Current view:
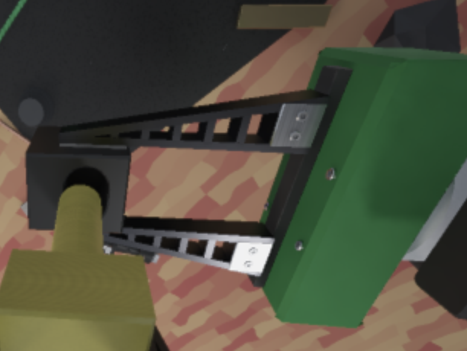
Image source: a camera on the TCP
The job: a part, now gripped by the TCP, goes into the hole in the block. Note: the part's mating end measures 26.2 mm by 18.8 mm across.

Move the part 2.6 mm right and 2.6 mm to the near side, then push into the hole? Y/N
Yes. It's already straight, so go ahead.
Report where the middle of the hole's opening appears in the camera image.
(85, 196)
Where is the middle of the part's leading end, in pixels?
(79, 212)
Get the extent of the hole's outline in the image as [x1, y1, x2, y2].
[63, 168, 108, 223]
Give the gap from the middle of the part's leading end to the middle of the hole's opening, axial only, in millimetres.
12.0
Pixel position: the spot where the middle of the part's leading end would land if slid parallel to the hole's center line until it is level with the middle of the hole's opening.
(80, 201)
